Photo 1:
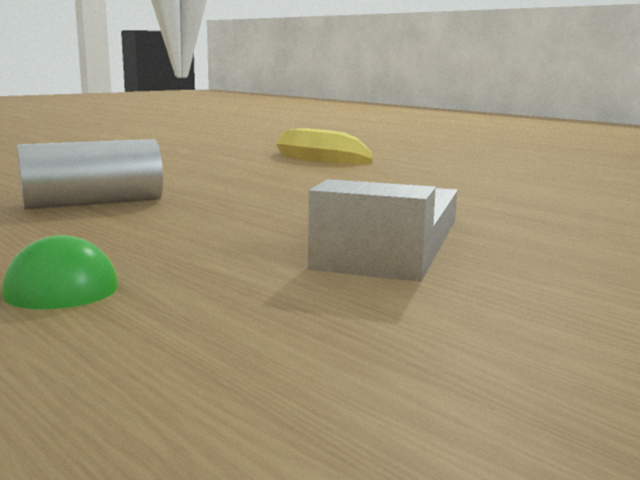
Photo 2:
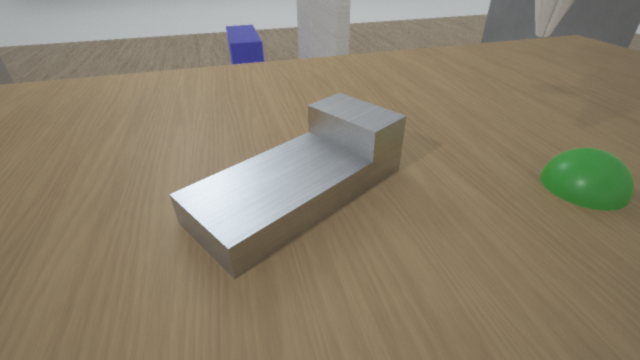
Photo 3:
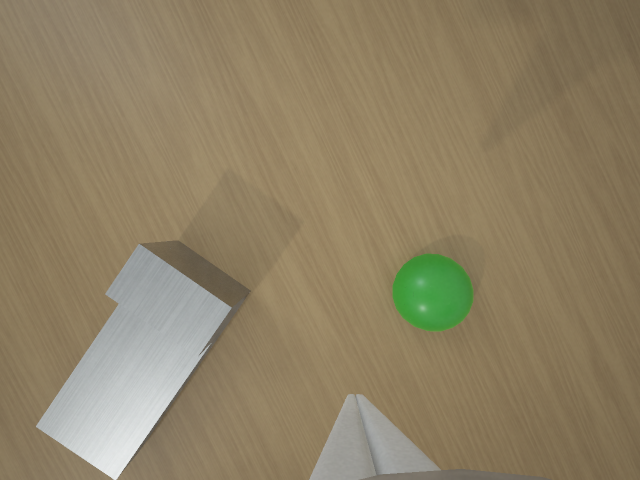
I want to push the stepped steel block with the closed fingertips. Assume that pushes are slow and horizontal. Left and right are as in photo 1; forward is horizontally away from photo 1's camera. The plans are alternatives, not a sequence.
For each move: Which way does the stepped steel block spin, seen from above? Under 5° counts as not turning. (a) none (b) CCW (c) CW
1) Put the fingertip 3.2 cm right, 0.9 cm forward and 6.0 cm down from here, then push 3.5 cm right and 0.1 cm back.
b
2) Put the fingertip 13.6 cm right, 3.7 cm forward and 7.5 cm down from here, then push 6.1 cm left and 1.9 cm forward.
b
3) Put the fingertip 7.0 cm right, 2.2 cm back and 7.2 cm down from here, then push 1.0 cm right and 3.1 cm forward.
a
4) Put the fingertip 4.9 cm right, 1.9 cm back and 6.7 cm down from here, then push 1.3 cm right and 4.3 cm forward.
c
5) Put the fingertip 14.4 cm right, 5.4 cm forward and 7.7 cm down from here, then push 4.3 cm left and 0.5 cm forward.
b
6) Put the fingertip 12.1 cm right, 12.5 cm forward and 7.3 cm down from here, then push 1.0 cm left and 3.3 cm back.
a
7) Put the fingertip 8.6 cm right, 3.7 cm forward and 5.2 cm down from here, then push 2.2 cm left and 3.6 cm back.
a
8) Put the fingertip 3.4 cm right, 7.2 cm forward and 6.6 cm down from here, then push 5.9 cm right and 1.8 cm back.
c
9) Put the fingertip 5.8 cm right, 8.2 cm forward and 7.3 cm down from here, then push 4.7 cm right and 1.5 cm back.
c
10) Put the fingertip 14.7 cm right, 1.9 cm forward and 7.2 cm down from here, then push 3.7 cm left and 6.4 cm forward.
b
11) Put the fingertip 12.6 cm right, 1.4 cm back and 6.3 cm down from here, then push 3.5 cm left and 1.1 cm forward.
c
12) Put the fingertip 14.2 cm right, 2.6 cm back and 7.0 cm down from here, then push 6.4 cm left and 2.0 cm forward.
c
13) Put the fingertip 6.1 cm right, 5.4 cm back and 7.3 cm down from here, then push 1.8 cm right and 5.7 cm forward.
a
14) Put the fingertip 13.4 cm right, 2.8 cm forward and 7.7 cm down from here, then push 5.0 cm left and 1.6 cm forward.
a
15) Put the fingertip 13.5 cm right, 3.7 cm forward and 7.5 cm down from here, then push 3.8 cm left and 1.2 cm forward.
b
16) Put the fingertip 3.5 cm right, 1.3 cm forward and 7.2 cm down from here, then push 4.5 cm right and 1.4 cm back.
b
